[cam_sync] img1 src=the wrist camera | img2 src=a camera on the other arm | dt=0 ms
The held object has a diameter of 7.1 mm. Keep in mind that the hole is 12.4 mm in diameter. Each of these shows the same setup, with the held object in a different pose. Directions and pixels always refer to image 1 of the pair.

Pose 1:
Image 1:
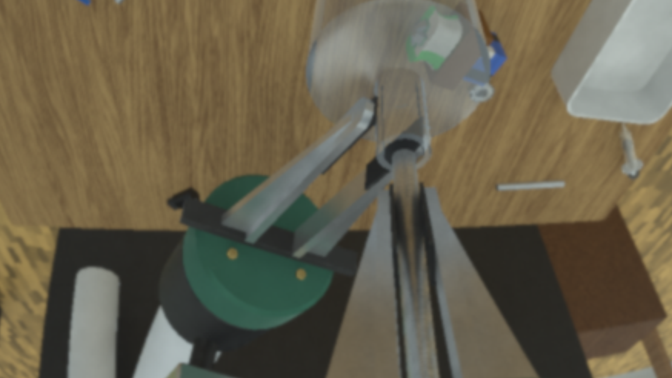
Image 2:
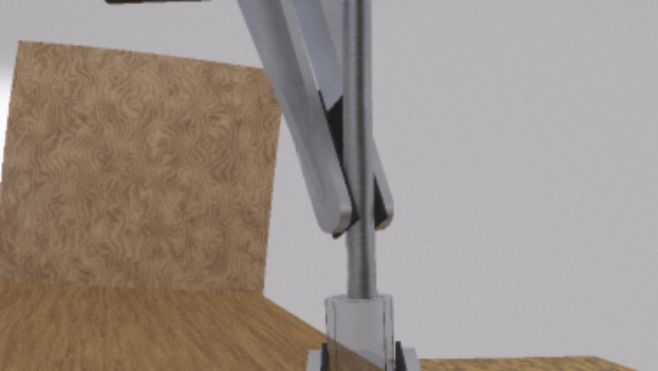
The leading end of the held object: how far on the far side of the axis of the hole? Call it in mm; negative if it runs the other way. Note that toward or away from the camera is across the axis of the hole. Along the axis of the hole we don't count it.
1.6
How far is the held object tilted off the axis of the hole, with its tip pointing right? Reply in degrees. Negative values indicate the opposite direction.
0
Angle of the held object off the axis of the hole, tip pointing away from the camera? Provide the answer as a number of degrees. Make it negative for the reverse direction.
0
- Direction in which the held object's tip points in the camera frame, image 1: [-0.14, -0.70, 0.70]

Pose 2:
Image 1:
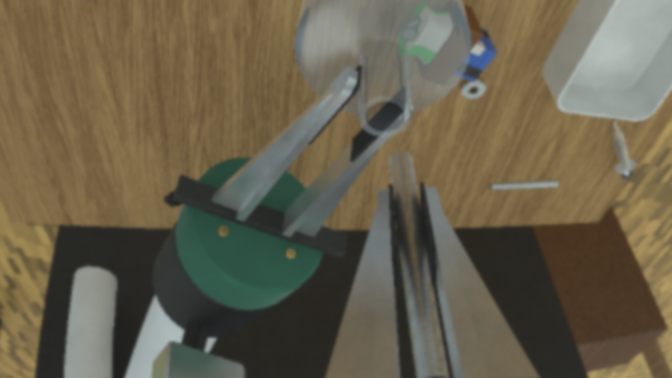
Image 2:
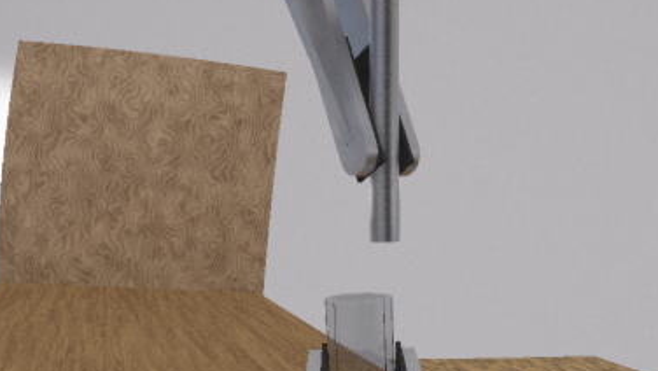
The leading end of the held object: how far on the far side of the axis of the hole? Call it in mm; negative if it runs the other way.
5.9
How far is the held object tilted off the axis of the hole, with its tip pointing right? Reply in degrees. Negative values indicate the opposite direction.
-2
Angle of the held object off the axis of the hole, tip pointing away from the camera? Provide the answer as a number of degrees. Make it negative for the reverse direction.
2
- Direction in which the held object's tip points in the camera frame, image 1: [-0.19, -0.65, 0.74]

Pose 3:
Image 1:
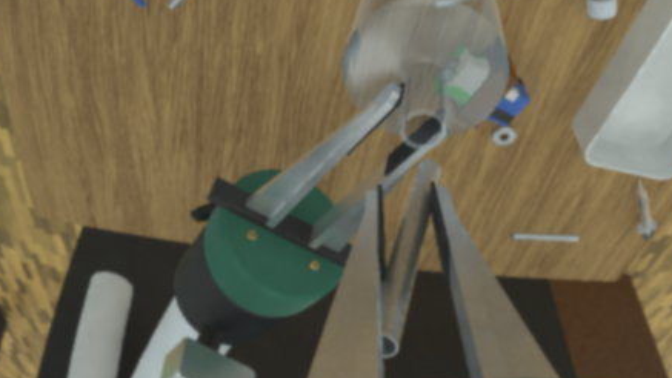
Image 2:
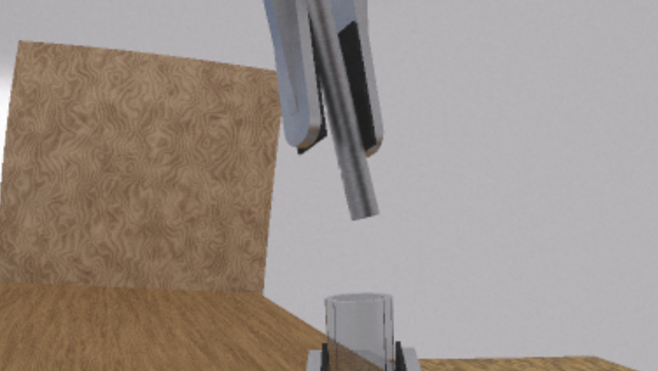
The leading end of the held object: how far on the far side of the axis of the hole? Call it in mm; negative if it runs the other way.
0.8
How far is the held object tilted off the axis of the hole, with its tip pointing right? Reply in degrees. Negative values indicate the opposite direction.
8
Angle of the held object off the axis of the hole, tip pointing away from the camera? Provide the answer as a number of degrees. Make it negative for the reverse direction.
10
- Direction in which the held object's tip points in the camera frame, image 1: [0.07, -0.45, 0.89]

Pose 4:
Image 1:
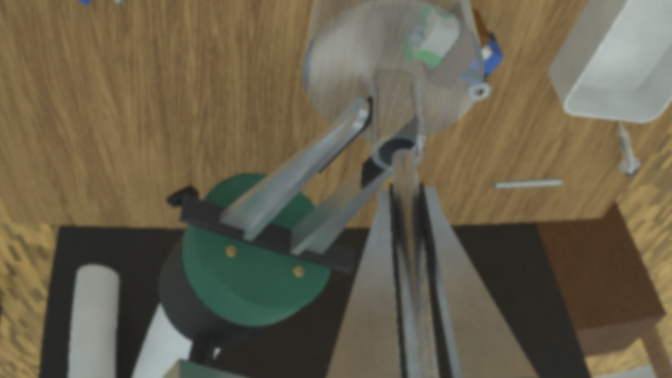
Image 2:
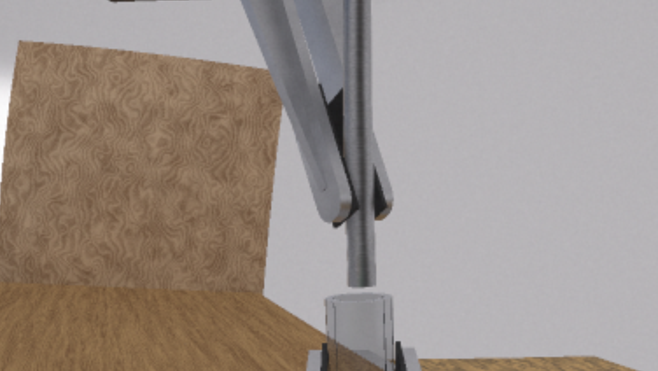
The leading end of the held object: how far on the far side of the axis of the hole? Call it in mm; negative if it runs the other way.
-0.6
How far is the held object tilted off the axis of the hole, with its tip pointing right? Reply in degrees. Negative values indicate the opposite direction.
0
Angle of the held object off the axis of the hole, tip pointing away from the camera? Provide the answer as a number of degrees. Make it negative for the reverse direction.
0
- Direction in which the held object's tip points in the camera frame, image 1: [-0.14, -0.70, 0.70]
